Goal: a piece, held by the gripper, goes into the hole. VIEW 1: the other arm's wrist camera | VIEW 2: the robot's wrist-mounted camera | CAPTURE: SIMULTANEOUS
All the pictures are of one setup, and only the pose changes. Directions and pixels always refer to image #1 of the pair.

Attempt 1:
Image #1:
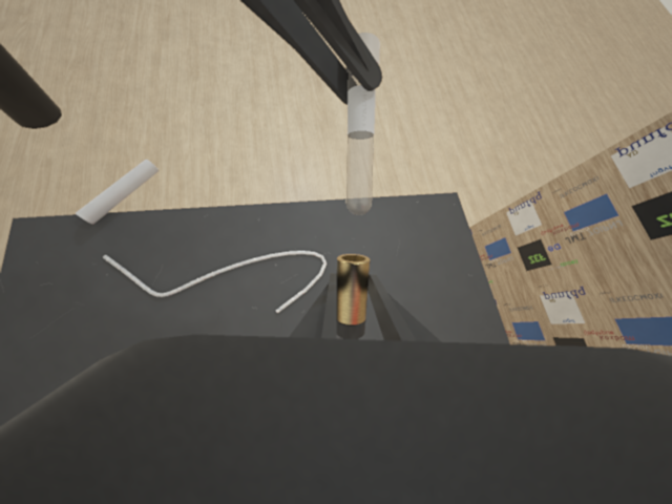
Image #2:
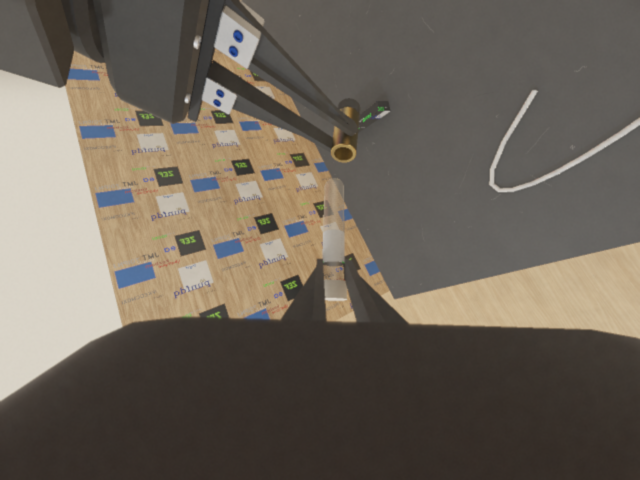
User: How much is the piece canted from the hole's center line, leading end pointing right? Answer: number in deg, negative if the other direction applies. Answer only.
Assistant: 2

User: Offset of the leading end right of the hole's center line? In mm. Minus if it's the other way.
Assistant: 1.5

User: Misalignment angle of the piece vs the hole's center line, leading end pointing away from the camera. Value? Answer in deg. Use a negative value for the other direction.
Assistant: -6
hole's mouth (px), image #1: (353,258)
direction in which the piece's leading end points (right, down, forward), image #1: [-0.01, 0.99, 0.15]

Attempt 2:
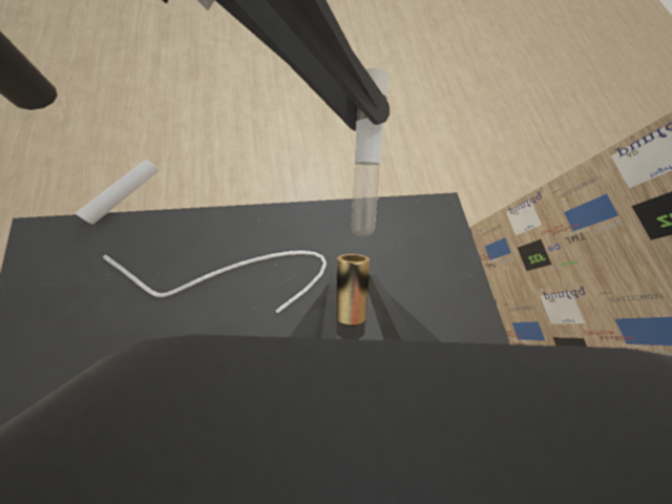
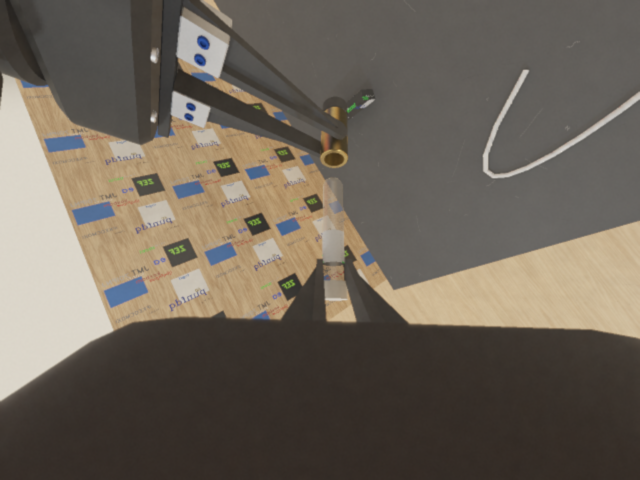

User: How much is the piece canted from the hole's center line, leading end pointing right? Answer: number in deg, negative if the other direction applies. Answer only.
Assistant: 0

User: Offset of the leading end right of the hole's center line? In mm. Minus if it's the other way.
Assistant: 4.3

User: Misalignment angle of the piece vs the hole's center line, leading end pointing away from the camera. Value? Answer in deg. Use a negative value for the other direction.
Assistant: -1
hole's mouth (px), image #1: (353,258)
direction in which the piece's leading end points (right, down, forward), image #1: [-0.04, 0.97, 0.23]

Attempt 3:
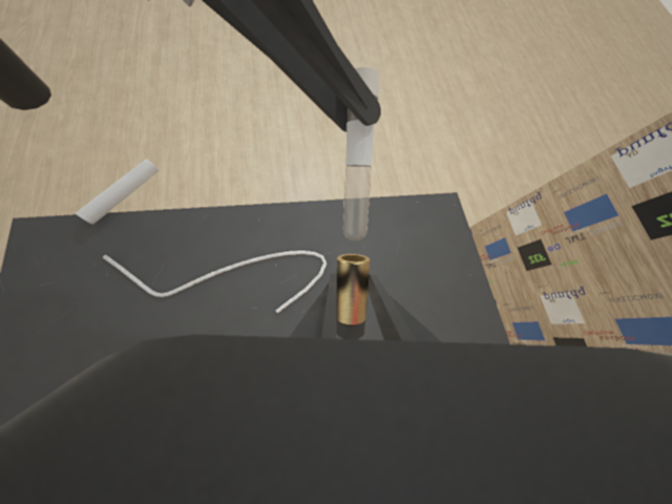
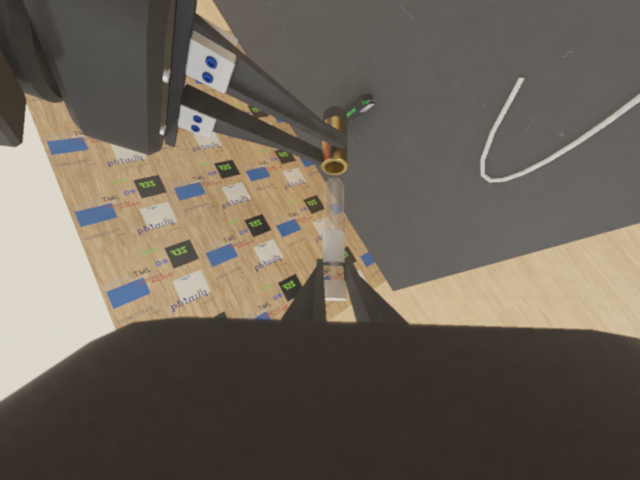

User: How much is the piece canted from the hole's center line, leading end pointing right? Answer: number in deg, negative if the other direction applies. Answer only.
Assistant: 0

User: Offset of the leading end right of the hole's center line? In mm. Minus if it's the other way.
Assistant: 0.0

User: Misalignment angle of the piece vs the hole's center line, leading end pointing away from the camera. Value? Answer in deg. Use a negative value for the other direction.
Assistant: 0
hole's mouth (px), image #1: (353,258)
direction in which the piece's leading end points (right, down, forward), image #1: [-0.03, 0.97, 0.25]

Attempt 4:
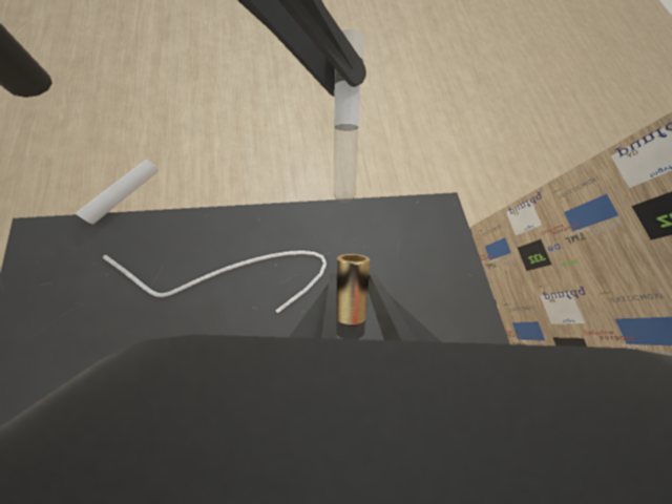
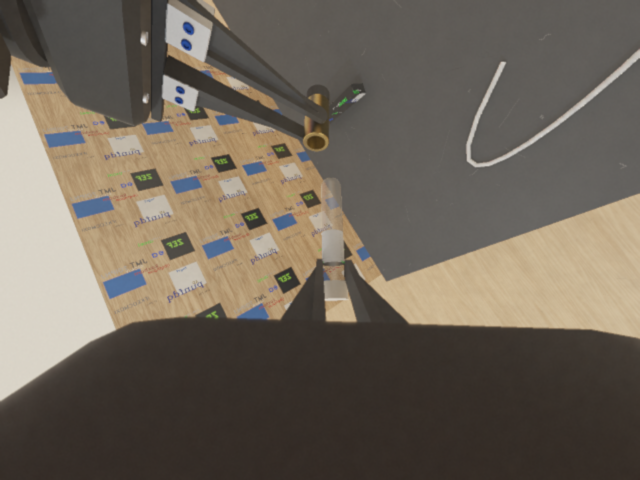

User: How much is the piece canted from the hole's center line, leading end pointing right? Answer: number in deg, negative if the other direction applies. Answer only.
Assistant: 1

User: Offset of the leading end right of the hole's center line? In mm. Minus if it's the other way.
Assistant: -6.6

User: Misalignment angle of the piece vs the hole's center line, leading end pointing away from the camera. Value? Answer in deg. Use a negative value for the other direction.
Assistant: -2
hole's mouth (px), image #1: (353,258)
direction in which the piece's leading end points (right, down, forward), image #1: [-0.02, 0.98, 0.21]
